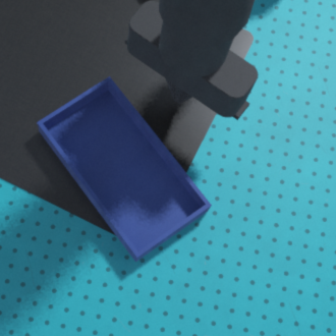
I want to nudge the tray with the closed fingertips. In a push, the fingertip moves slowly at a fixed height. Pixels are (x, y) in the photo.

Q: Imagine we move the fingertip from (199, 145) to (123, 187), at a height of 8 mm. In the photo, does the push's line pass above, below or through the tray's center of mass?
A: Below it

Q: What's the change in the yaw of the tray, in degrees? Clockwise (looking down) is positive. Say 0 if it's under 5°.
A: 24
